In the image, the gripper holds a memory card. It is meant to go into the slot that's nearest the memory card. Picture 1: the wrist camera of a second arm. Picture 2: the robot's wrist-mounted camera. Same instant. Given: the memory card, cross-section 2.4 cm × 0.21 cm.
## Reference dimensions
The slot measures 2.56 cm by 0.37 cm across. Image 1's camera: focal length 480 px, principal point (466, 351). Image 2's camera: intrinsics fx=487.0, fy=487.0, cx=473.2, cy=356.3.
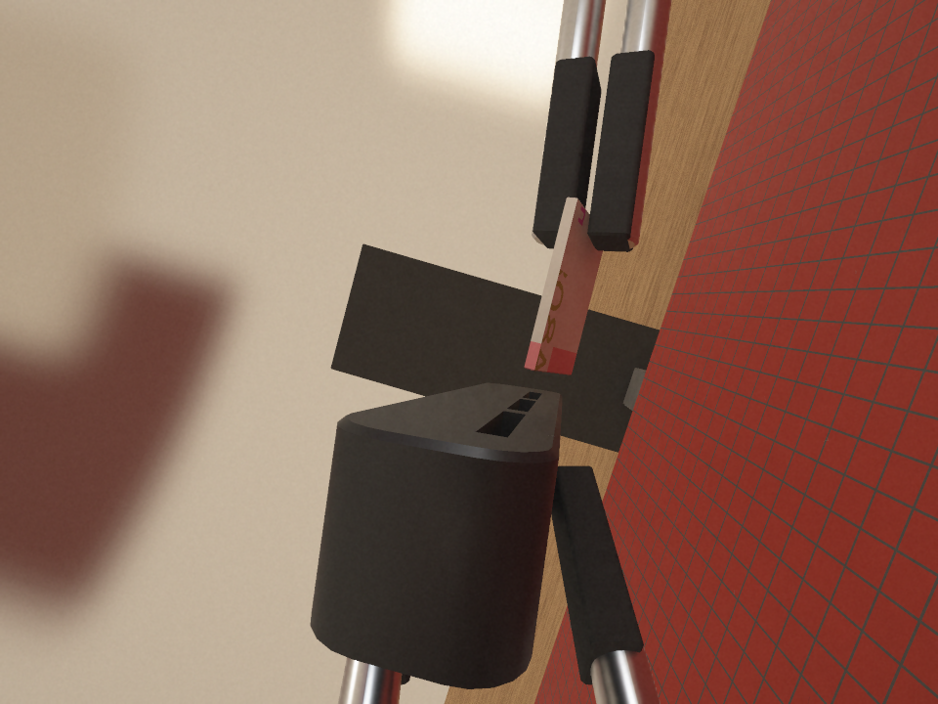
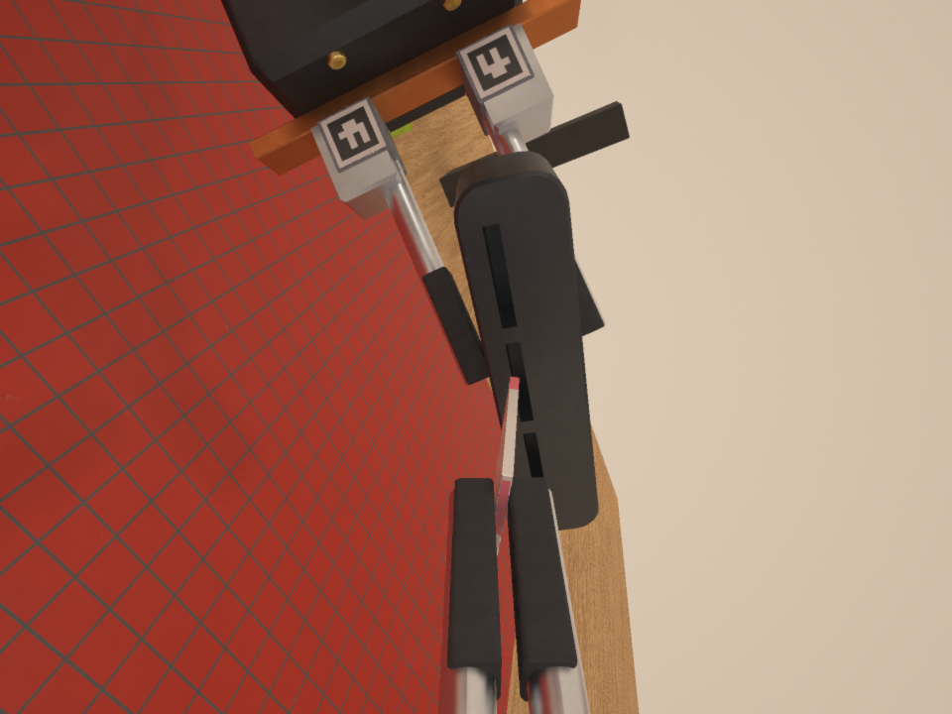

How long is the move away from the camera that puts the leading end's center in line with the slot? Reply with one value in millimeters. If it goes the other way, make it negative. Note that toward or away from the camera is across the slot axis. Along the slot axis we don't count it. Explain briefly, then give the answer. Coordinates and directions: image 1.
Image 1: leading end at (550, 372), slot at (523, 404)
Image 2: leading end at (508, 415), slot at (520, 384)
Let g be the gap along the axis, d the offset away from image 1's camera, and s the offset to the right in image 1
s ≈ 4.4 mm
In image 1 it looks 7.3 mm out along the axis: 1.0 g + 0.09 d = 7.3
In image 2 it looks 7.3 mm out along the axis: 0.59 g + 0.8 d + 0.07 s = 7.3
Solving: g = 7.0 mm, d = 3.6 mm
Final answer: -3.6

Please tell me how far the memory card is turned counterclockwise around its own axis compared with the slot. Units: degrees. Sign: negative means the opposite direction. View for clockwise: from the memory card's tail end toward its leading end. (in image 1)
-17

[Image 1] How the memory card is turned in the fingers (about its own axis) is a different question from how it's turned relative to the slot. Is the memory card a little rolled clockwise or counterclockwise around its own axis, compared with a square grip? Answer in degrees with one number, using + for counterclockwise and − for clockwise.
-6

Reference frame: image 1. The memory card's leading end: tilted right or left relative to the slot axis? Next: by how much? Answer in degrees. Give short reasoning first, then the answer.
Leading end at (550, 372)
30 mm back along its center line: (586, 228)
If it were straight, that would be at (569, 226)
The difference has a component of 16.5 px right
At about 5.01 px/mm, that's 16.5 / 5.01 = 3.3 mm
Its tail end leans asin(3.3 / 30) = 6° that way, so its leading end points left
Final answer: Left, 6 degrees

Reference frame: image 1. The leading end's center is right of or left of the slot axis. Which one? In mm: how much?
Right, 4.4 mm

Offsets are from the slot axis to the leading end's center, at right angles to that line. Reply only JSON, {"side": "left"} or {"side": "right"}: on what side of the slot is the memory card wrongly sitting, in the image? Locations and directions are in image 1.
{"side": "right"}

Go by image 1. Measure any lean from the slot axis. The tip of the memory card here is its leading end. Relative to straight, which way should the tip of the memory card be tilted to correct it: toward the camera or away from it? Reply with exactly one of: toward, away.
toward

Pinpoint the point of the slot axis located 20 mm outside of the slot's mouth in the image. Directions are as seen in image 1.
(537, 304)

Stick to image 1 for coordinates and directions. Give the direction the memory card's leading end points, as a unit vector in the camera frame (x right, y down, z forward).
[-0.24, 0.97, 0.04]

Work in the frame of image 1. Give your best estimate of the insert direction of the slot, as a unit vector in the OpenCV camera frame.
[-0.14, 0.99, 0.00]

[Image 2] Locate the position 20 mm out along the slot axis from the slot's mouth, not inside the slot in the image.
(527, 436)

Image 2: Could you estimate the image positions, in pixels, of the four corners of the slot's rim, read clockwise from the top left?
(505, 344), (519, 341), (533, 420), (520, 422)

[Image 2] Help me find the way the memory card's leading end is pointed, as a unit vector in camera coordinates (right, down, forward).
[0.11, -0.54, 0.84]

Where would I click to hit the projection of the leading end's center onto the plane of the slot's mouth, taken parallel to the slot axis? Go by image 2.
(506, 398)

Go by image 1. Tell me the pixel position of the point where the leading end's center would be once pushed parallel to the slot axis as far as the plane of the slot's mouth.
(545, 406)
